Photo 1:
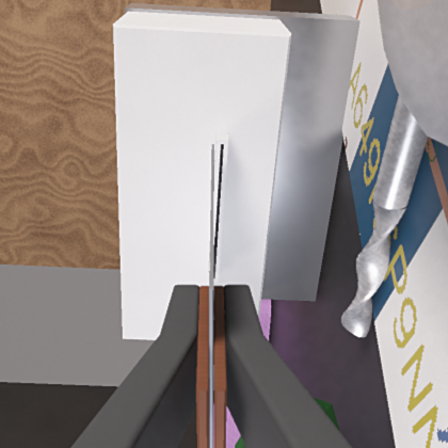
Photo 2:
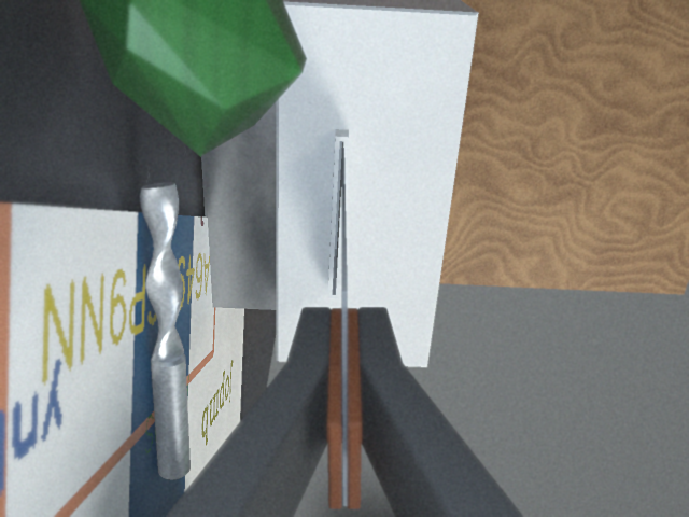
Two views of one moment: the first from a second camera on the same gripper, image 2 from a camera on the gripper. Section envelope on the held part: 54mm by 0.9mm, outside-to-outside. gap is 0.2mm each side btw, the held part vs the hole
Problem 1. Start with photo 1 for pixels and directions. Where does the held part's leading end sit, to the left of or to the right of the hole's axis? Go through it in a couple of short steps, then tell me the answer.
Tip at (212, 215), hole at (217, 215)
Gap along the axis ≈ 2.1 mm
Pushed straight in, it lands at (212, 212)
Its miss has a component of 4.8 px to the left
Scale that way ≈ 2.75 px/mm
Offset = 4.8 / 2.75 = 1.7 mm
Final answer: Left
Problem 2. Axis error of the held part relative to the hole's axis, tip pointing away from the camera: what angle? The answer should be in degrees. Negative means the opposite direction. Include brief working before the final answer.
If it were straight, the held part would be seen about 26° from end-on
It's seen about 27° from end-on
Its tail end leans 27 - 26 = 1° further from the camera, so its tip points nearer to the camera
Final answer: -1
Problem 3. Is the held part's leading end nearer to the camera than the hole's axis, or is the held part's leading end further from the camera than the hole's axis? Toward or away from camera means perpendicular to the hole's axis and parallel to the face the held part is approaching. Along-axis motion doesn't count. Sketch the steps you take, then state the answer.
Photo 1: tip at (212, 215), hole at (217, 215)
Photo 2: tip at (343, 229), hole at (337, 223)
Let g be the gap along the axis, d the offset away from photo 1's camera, and s the offset to the right in photo 1
s ≈ -1.8 mm
In photo 1 it looks -0.2 mm out along the axis: 0.43 g + 0.9 d + 0.01 s = -0.2
In photo 2 it looks 1.9 mm out along the axis: 0.43 g - 0.9 d + 0.04 s = 1.9
Solving: g = 2.1 mm, d = -1.2 mm
Final answer: Nearer
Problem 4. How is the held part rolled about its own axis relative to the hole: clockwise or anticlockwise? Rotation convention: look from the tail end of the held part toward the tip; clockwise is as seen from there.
Anticlockwise
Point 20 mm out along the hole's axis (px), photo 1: (218, 241)
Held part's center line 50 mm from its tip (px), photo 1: (212, 295)
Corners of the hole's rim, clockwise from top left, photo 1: (220, 146), (223, 147), (215, 276), (212, 276)
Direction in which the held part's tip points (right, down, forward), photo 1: [0.01, -0.49, 0.87]
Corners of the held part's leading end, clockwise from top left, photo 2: (341, 151), (344, 151), (344, 298), (341, 298)
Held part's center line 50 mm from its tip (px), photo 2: (343, 312)
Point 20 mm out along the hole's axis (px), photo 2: (337, 252)
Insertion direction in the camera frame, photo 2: [0.00, -0.48, 0.88]
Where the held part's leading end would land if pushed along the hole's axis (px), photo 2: (343, 226)
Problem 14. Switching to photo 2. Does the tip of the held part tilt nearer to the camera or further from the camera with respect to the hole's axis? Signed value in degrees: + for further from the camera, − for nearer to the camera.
1
